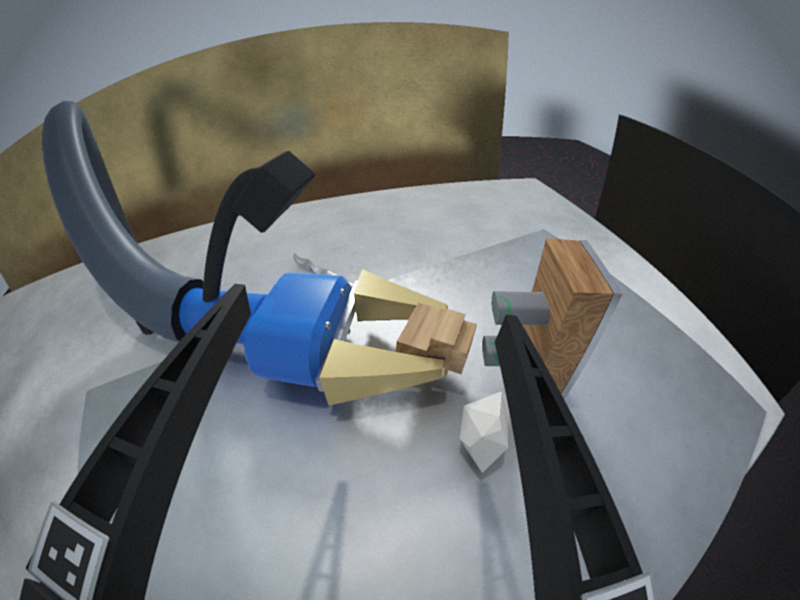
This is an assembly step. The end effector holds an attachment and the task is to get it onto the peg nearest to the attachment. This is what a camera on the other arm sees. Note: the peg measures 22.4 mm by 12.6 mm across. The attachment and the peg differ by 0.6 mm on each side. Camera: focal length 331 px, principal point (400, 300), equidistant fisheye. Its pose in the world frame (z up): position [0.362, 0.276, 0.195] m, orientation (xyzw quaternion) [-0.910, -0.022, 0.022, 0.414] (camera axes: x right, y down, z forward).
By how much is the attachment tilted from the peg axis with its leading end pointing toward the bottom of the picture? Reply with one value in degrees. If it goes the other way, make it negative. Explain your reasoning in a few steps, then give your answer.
Leading end at (469, 348)
30 mm back along its center line: (426, 335)
If it were straight, that would be at (423, 348)
The difference has a component of 12.9 px toward the top of the picture
At about 1.53 px/mm, that's 12.9 / 1.53 = 8.4 mm
Its rear end leans asin(8.4 / 30) = 16° that way, so its leading end points toward the bottom of the picture
So: +16
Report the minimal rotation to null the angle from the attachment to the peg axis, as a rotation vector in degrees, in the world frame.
[0, -3, 19]
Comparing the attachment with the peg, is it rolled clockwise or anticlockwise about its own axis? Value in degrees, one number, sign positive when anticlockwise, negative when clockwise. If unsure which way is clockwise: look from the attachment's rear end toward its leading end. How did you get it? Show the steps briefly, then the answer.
Across its leading end, its midline runs from (464, 365) to (474, 333)
Matched to the peg, that would run from (463, 366) to (474, 333)
So it's rolled about 2° anticlockwise
So: +2
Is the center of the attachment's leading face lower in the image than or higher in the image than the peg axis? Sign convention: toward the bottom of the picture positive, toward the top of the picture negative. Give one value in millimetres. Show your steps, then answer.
Leading end at (469, 348), peg at (484, 350)
Gap along the axis ≈ 9.6 mm
Pushed straight on, it lands at (484, 349)
Its miss has a component of 1.8 px toward the top of the picture
Scale that way ≈ 1.54 px/mm
Offset = 1.8 / 1.54 = 1.2 mm
So: -1.2
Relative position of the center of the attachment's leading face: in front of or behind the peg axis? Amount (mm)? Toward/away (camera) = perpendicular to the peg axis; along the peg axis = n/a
Hard to tell from this view: probably between 7.0 mm in front and 7.0 mm behind. I'd look again from closer, or from another side.
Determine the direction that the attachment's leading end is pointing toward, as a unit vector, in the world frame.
[0.95, -0.32, -0.05]
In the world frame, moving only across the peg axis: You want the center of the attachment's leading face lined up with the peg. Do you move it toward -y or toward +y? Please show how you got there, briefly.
Move toward the bottom of the picture ≈ 1.2 mm, along [0.00, -0.76, -0.65]
Move away from the viewer ≈ -1.6 mm, along [0.00, 0.65, -0.76]
y: 1.2 × -0.76 + -1.6 × 0.65 = -2.0 mm
So: -y
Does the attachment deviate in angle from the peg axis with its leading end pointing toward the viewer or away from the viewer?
Toward
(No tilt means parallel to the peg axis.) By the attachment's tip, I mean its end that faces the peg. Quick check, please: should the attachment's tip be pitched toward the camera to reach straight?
No
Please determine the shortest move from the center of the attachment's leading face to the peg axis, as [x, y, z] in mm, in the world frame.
[0.0, -2.0, 0.5]
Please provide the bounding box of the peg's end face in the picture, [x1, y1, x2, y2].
[481, 335, 487, 366]
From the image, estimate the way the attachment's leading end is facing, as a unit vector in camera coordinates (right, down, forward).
[0.93, 0.27, -0.26]
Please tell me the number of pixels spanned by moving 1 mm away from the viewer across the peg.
0.3
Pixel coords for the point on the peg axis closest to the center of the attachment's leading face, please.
(470, 350)
